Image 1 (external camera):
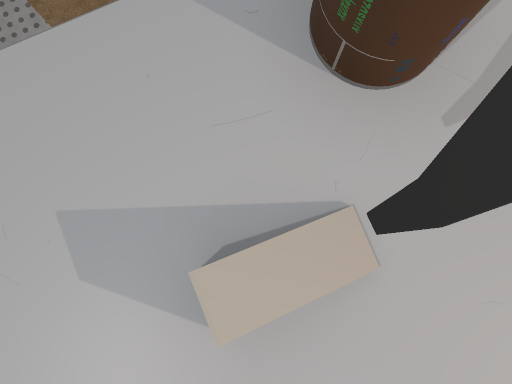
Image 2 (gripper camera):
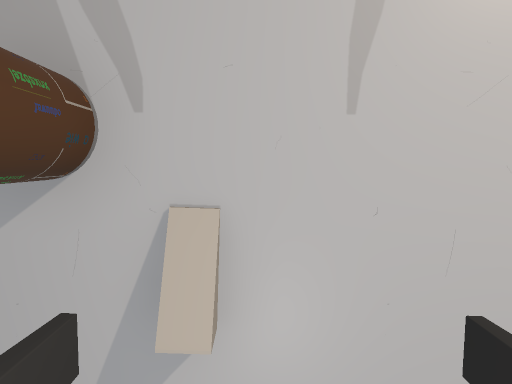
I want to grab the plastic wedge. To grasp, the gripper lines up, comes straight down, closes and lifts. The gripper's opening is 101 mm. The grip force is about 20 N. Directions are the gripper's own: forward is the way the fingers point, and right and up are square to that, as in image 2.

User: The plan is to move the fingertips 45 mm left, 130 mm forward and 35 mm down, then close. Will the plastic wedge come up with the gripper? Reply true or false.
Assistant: true

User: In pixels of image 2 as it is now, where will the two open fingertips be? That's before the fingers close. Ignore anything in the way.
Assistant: (109, 293) and (270, 294)

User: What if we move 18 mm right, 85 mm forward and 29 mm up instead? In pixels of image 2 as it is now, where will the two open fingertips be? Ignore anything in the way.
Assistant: (198, 199) and (403, 200)
